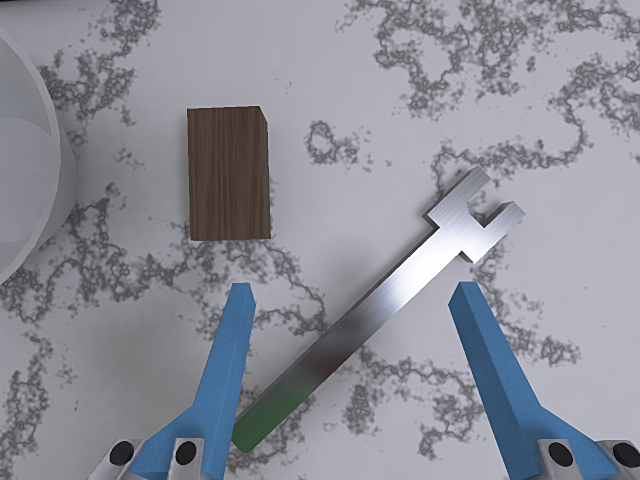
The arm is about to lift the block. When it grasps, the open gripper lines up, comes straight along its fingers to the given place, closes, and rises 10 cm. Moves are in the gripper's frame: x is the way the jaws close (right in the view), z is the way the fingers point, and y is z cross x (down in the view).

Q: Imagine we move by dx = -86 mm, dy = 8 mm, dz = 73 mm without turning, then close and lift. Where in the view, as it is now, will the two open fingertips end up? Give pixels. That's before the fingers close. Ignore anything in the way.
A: (126, 198) and (256, 196)

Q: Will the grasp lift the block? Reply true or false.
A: false

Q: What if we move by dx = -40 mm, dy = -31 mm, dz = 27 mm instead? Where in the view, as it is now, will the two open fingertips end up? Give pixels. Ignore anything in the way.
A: (143, 185) and (344, 183)

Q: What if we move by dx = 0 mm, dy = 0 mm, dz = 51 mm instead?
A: (270, 209) and (420, 207)

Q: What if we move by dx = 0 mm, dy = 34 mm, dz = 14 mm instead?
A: (269, 312) and (423, 311)

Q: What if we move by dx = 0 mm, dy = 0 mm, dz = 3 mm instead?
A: (254, 289) and (450, 288)

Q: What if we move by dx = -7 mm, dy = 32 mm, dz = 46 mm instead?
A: (264, 259) and (398, 258)

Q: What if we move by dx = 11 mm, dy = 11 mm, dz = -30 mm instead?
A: (276, 390) and (505, 390)

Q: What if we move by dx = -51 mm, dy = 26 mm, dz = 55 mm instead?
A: (186, 241) and (317, 240)
